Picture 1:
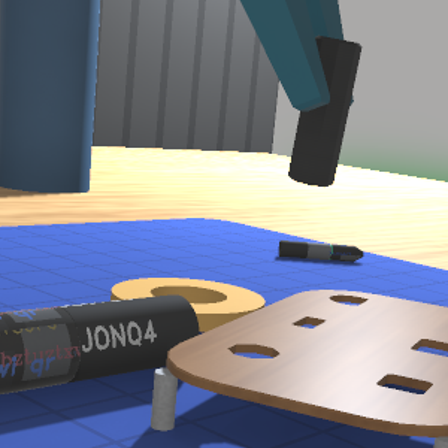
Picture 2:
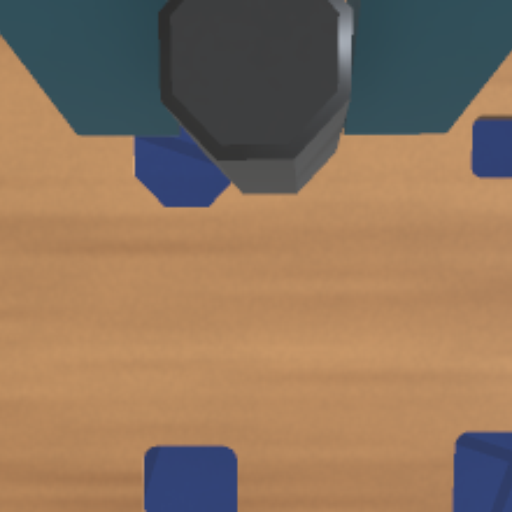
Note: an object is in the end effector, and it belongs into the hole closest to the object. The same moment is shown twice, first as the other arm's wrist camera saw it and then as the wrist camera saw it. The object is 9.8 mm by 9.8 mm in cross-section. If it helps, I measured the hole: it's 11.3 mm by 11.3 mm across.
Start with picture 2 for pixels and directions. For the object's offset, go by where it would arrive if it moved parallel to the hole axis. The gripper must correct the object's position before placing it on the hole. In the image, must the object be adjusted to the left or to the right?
To the left

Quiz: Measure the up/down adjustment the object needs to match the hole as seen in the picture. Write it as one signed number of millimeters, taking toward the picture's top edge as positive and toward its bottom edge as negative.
+6.0 mm

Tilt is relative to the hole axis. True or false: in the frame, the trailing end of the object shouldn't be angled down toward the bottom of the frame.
True

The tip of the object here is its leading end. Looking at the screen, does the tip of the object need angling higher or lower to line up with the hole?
Lower

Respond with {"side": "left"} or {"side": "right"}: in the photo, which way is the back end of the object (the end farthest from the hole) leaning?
{"side": "left"}
